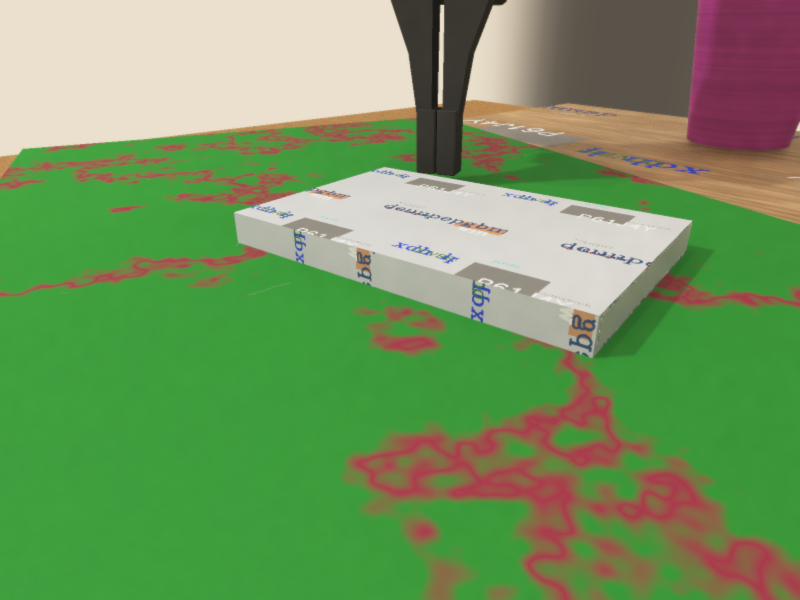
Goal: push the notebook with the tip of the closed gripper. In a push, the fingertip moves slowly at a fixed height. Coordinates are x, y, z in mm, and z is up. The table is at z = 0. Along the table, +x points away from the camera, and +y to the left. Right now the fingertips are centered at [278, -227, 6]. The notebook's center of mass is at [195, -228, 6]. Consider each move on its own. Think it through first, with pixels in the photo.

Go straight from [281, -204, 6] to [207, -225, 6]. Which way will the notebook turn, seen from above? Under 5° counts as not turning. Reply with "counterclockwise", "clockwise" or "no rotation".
Center of mass: [455, 232]
Path: [390, 170] to [444, 219]
The line of the push goes through the center of mass.
The fingertip meets that side 53° from head-on, so it slides along it, and the force ends up right of the center of mass.
That turns it counterclockwise.
Answer: counterclockwise

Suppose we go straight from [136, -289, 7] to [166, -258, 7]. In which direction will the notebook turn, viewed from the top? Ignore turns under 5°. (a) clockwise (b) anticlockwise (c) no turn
Center of mass: [455, 232]
Path: [723, 305] to [566, 259]
Looking along the push, its line passes 1 mm right of the center of mass.
That leaves almost no lever to turn it.
Answer: c

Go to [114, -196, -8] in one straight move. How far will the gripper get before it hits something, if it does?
Path of the gripper's tip: [438, 171] to [341, 412]
Height above the table: 6 mm to -8 mm
After 19 mm, a finger hits the notebook at [411, 172].
Answer: About 19 mm

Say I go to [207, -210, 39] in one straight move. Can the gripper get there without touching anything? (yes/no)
Path of the gripper's tip: [438, 171] to [401, 124]
Height above the table: 6 mm to 39 mm
Nothing is in the way.
Answer: yes
